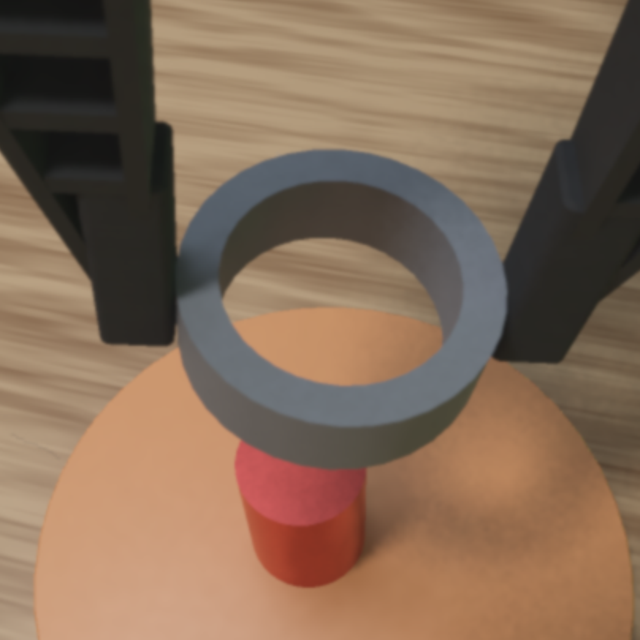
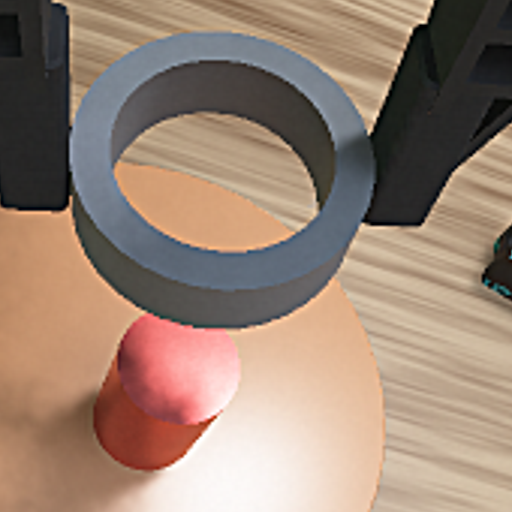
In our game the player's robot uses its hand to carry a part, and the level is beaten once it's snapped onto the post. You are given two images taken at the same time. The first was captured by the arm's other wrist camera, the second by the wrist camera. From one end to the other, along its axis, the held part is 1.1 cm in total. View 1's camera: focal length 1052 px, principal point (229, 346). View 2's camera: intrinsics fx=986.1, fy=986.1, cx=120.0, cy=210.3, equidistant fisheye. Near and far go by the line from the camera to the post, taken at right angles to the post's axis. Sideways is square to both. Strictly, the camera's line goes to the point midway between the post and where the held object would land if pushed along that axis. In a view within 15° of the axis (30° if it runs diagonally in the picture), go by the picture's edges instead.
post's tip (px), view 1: (300, 463)
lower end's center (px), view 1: (329, 330)
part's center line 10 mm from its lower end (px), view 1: (340, 280)
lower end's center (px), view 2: (213, 199)
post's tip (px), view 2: (179, 364)
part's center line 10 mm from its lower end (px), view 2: (223, 152)
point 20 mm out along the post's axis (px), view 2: (209, 314)
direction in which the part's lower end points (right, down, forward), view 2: [-0.03, 0.50, 0.87]
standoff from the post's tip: 45 mm
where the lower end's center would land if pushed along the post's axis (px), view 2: (146, 339)
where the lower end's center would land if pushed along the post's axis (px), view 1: (336, 486)

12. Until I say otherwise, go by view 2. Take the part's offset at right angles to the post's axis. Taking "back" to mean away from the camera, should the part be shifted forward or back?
forward

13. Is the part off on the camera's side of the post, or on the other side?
the other side

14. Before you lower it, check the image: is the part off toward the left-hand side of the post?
Yes

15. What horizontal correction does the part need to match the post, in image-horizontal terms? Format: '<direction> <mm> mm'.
right 6 mm

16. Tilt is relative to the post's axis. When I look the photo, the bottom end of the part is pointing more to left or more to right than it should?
right

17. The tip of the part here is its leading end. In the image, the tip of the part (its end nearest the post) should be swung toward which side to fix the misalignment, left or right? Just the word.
left
